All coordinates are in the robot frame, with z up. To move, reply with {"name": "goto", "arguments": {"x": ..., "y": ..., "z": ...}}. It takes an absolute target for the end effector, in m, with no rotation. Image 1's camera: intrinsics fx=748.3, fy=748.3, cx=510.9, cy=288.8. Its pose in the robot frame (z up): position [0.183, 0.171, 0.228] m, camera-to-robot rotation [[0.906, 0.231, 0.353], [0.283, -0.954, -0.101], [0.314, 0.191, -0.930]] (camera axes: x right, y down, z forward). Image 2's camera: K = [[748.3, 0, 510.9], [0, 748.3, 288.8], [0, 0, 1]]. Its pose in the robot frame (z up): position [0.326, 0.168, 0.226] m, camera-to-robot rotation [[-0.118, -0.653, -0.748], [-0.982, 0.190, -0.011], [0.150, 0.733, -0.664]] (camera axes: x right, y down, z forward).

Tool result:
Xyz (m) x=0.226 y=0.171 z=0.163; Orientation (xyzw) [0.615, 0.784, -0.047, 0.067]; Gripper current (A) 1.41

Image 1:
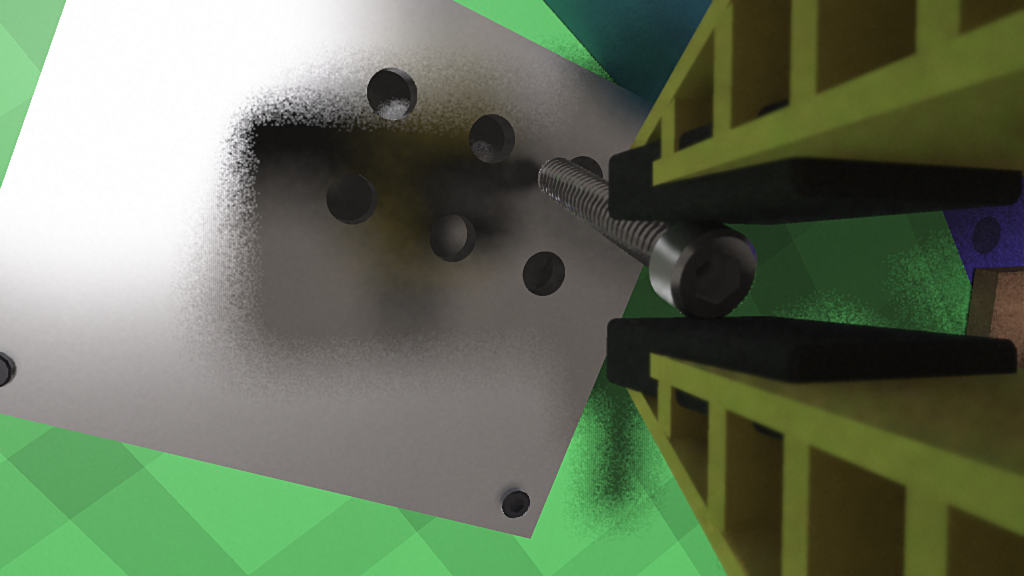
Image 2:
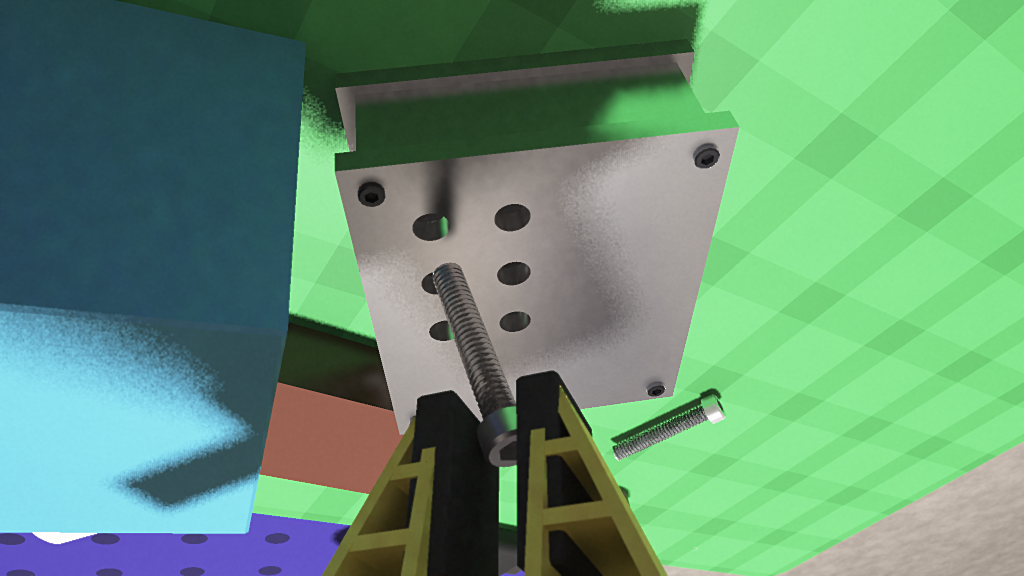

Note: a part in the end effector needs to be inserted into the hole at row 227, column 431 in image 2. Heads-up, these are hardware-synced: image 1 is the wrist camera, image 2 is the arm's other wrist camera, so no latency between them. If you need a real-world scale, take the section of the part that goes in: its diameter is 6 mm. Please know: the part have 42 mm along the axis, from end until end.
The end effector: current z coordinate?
0.163
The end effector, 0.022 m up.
{"name": "goto", "arguments": {"x": 0.226, "y": 0.171, "z": 0.185}}
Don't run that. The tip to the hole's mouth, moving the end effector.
{"name": "goto", "arguments": {"x": 0.233, "y": 0.172, "z": 0.157}}
